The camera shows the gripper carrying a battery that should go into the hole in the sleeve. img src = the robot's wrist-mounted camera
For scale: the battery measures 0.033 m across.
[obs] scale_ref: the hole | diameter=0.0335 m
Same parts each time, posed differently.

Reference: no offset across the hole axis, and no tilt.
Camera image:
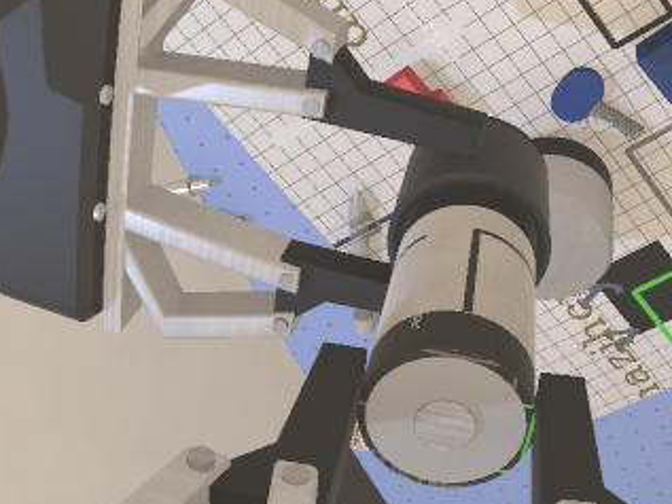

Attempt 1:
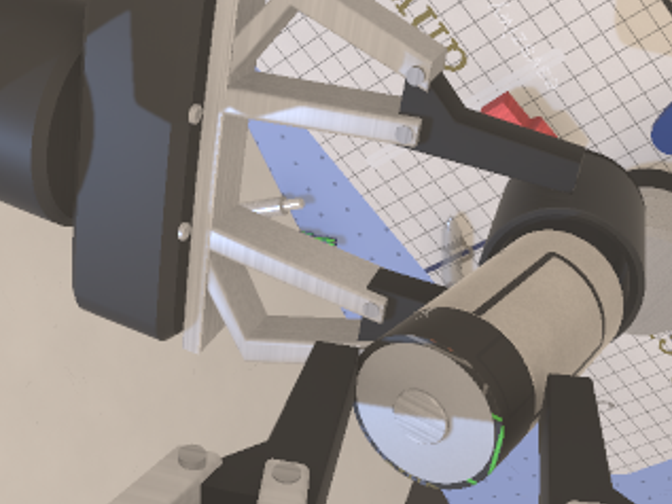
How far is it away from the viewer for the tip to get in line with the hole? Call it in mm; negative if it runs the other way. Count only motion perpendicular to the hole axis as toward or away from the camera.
0
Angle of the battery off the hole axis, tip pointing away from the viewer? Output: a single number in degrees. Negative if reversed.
2
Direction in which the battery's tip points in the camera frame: [0.48, -0.17, 0.86]

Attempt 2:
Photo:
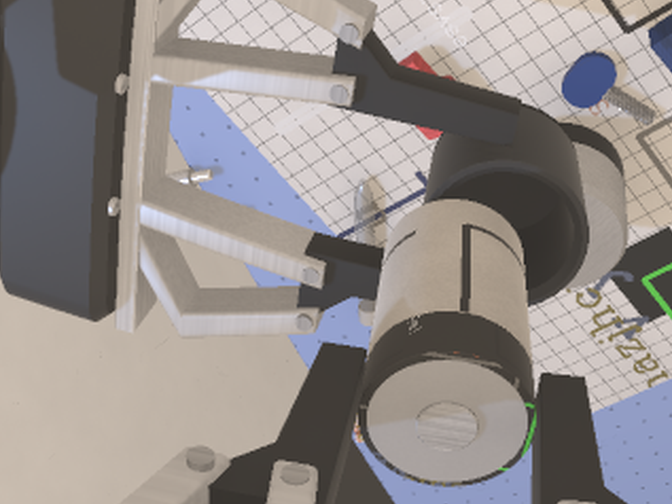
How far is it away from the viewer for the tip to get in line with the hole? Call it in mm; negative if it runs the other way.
-5
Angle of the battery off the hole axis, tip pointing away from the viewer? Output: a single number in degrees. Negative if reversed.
-1
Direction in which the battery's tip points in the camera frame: [0.01, -0.32, 0.95]

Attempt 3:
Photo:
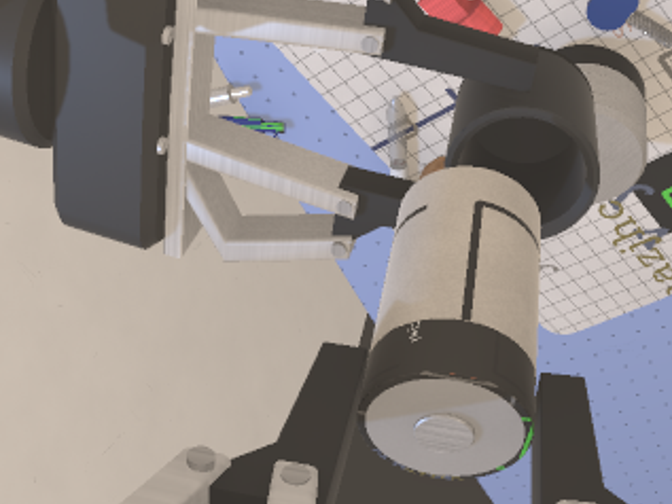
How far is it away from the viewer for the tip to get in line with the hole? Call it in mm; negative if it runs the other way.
4
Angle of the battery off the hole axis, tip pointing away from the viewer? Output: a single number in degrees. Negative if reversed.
-7
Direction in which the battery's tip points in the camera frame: [0.08, -0.51, 0.86]

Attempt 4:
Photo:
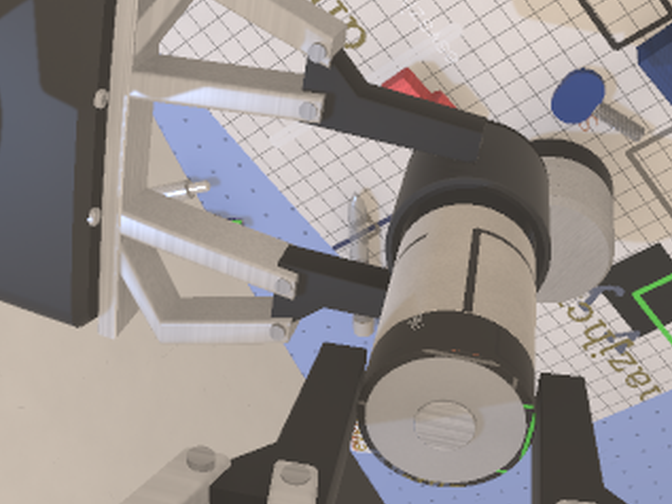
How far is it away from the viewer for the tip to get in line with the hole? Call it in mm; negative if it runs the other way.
0
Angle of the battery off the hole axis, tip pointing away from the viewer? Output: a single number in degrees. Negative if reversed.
0
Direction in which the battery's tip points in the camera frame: [0.06, -0.29, 0.95]

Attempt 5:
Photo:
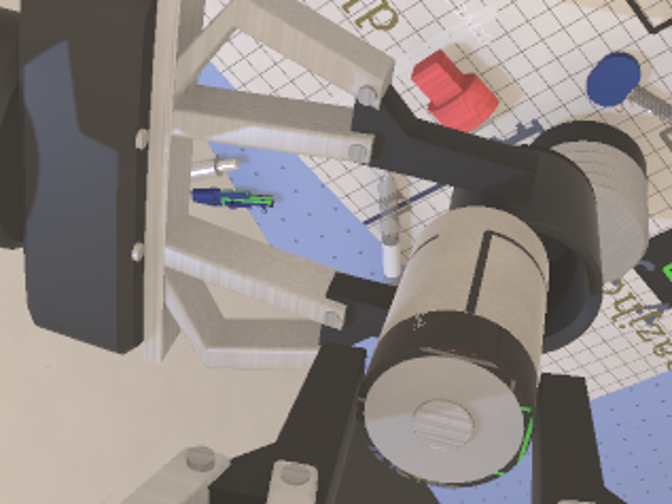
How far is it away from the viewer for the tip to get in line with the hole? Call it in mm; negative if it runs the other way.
8
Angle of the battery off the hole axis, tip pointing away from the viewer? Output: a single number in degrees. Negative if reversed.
5
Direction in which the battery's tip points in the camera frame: [0.12, -0.28, 0.95]

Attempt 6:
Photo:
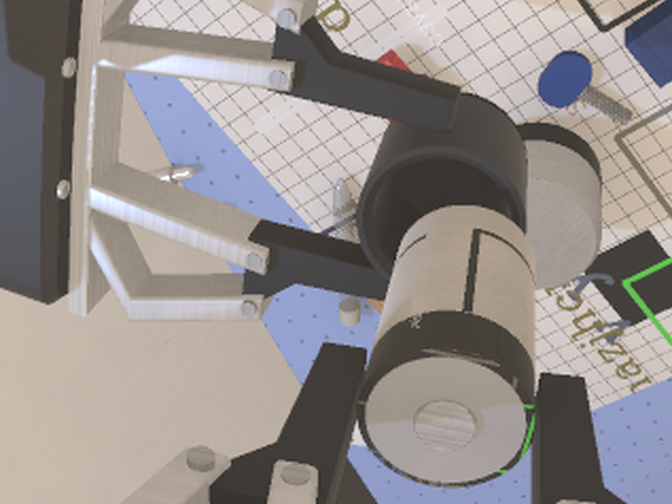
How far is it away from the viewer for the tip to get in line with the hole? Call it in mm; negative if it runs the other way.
-8
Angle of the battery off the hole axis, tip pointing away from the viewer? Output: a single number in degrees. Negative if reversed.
0
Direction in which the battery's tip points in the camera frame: [0.06, -0.29, 0.96]

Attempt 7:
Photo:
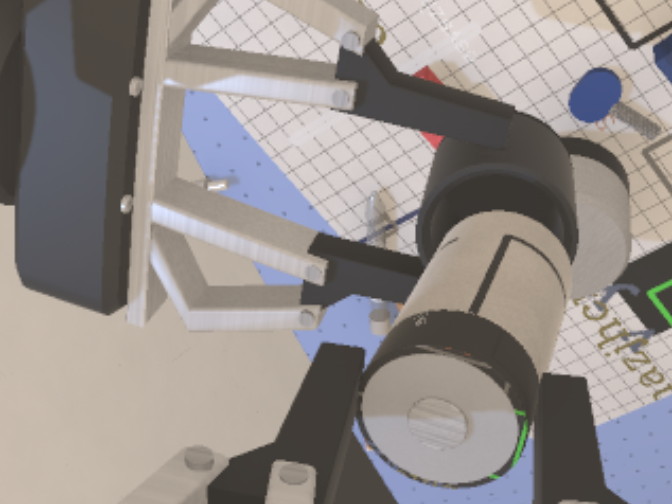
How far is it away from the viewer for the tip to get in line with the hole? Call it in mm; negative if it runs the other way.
-2
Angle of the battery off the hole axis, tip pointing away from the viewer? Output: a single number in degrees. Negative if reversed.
0
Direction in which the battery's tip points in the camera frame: [0.23, -0.26, 0.94]
